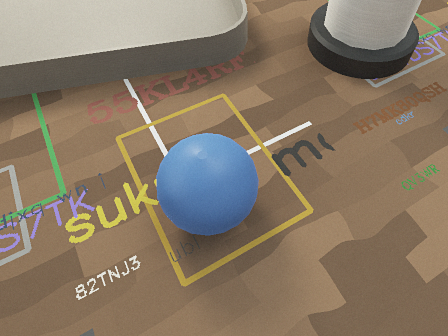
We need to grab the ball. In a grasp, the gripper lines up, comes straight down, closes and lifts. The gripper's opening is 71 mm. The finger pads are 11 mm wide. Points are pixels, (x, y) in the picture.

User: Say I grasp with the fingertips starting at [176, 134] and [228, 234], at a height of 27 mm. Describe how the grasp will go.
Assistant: It's held firmly, and lifts cleanly.
